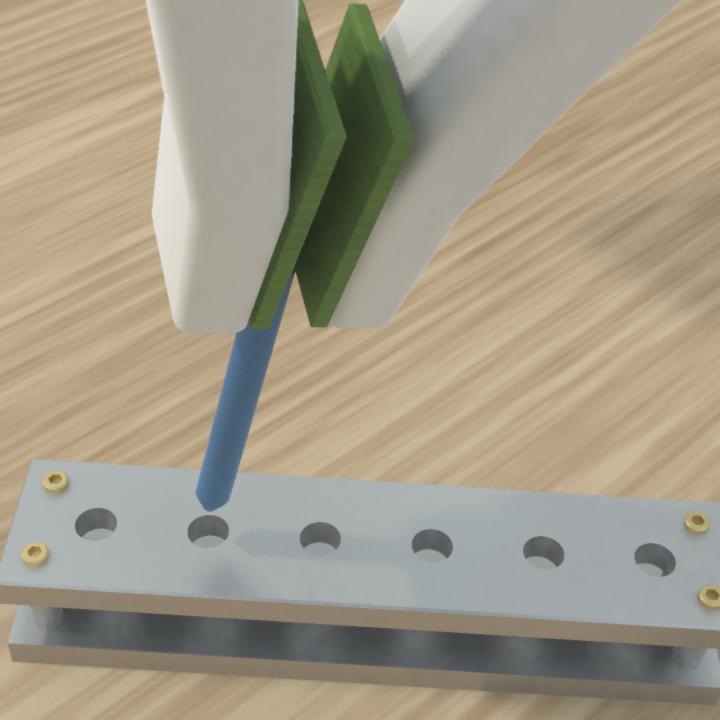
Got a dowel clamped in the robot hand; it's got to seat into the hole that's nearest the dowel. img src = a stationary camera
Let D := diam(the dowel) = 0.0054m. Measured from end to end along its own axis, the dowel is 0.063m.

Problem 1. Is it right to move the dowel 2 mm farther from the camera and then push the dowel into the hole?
Not yet. Swing the dowel's top 11 deg left and 3 deg farther from the camera, pivoting on its leading end. Then make that move, and slide it straight in.
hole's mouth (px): (208, 531)
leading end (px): (209, 505)
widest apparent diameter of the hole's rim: 42 px
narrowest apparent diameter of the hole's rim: 33 px
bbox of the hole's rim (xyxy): [187, 514, 229, 548]
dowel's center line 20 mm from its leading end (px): (232, 423)
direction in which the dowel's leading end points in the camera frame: [-0.25, 0.68, 0.69]
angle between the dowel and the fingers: 9 deg
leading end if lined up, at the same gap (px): (206, 497)
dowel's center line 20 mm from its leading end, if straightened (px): (205, 418)
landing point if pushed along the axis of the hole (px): (211, 540)
